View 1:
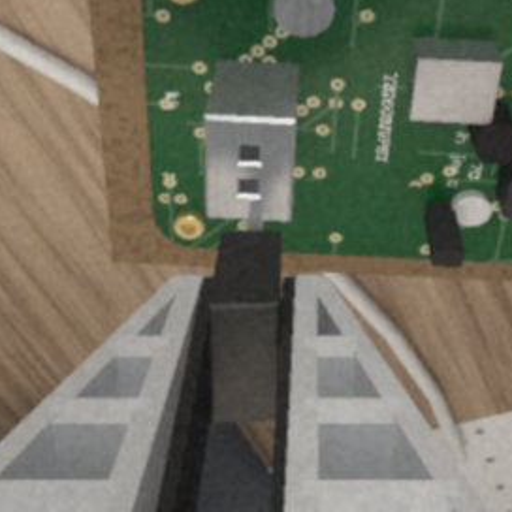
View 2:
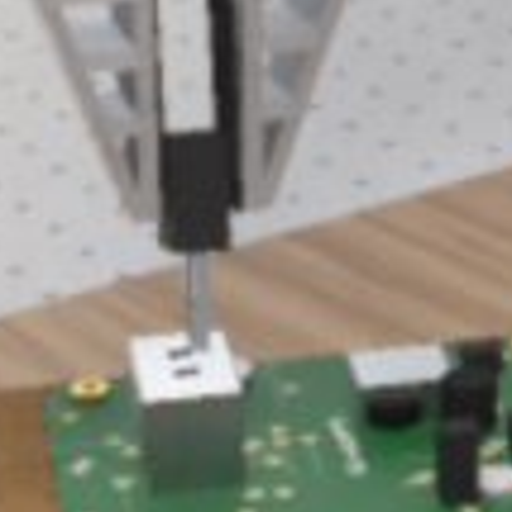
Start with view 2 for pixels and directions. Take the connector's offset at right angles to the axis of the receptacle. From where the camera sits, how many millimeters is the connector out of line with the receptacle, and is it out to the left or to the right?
2 mm, to the right
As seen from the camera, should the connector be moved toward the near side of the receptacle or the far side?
far
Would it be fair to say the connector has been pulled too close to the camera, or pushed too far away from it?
pulled
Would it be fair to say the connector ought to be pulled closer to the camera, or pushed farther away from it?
pushed
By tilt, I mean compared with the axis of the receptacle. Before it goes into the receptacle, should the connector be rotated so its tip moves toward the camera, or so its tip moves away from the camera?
It should be rotated so its tip moves away from the camera.
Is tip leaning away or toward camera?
toward
